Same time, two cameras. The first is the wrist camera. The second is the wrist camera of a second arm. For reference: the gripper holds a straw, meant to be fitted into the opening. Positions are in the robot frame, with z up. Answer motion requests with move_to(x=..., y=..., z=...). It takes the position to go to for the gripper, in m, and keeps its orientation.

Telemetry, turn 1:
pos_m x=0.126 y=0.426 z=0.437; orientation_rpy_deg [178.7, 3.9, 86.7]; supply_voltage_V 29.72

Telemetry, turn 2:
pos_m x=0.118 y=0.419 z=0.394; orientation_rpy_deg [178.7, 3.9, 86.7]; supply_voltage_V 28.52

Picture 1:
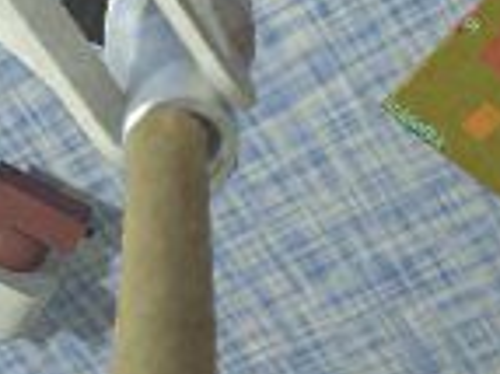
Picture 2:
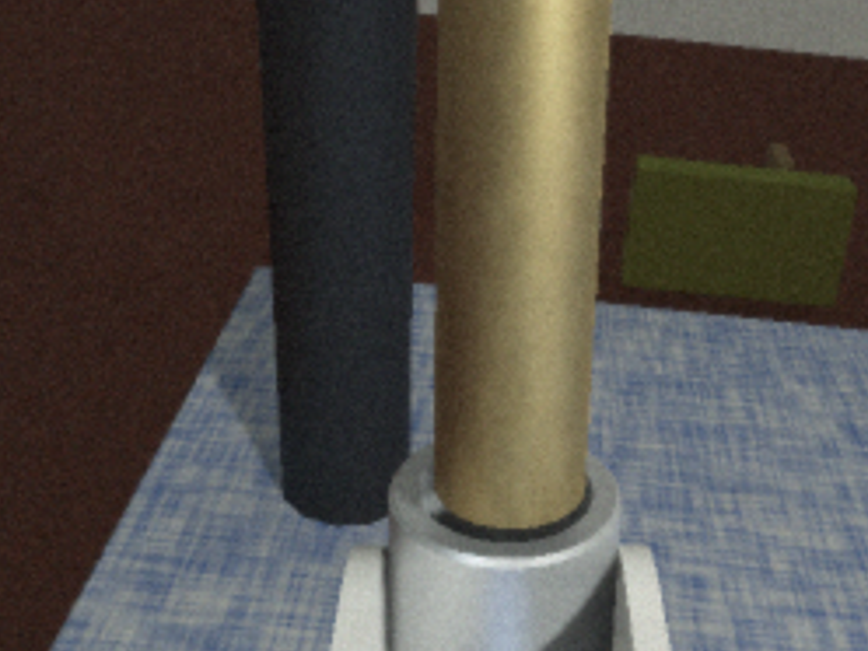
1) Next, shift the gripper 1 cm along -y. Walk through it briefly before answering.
Now at x=0.118 y=0.419 z=0.394
Move by x=0.000 y=-0.010 z=0.000
x: 0.118 + 0.000 = 0.118
y: 0.419 - 0.010 = 0.409
z: 0.394 + 0.000 = 0.394
Final answer: move_to(x=0.118, y=0.409, z=0.394)
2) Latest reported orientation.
[178.7, 3.9, 86.7]
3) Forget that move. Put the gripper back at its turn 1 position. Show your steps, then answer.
Now at x=0.118 y=0.419 z=0.394
Move by x=0.008 y=0.007 z=0.043
x: 0.118 + 0.008 = 0.126
y: 0.419 + 0.007 = 0.426
z: 0.394 + 0.043 = 0.437
Final answer: move_to(x=0.126, y=0.426, z=0.437)
